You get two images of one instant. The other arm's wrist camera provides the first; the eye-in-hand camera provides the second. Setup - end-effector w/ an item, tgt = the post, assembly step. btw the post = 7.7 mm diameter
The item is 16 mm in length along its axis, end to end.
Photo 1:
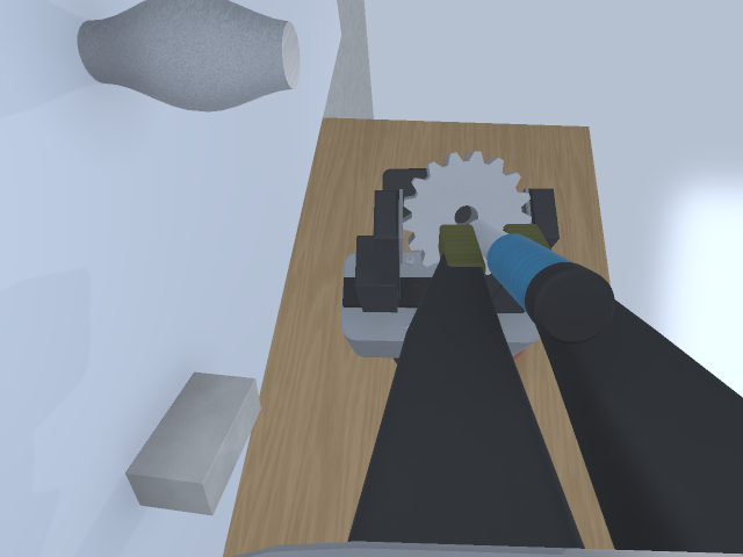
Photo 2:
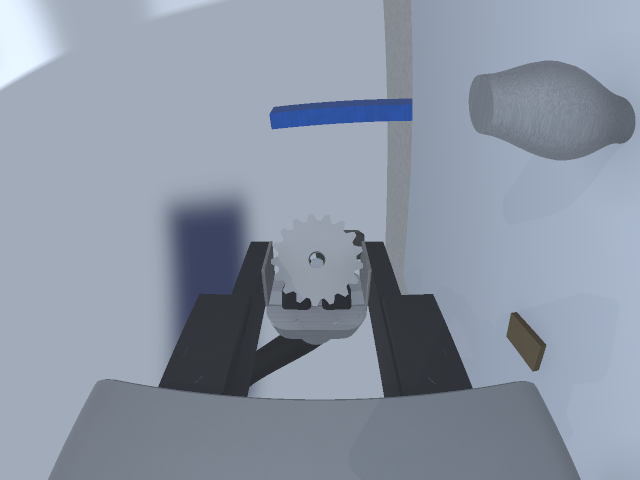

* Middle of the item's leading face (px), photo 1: [466, 217]
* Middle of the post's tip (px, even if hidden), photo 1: [478, 232]
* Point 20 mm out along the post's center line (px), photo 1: [467, 223]
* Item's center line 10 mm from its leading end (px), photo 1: [462, 214]
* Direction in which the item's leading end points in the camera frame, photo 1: [-0.07, 0.24, -0.97]
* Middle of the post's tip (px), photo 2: [317, 264]
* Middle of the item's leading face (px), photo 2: [317, 260]
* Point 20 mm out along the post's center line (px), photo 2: [317, 263]
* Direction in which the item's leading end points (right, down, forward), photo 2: [0.00, 0.09, 1.00]
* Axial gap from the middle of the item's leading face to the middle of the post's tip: 2.37 cm
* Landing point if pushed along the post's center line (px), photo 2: [317, 261]
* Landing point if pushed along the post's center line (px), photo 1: [479, 226]
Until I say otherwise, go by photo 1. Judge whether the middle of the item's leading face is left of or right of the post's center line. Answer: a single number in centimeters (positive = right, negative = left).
0.00
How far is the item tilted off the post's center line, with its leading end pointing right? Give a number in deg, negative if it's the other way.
-0.8
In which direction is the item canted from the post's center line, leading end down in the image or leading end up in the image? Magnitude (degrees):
0.2 degrees up
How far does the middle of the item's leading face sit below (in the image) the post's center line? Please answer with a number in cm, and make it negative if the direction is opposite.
-0.16
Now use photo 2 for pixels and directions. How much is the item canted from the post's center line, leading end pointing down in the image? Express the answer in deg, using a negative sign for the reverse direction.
-0.2
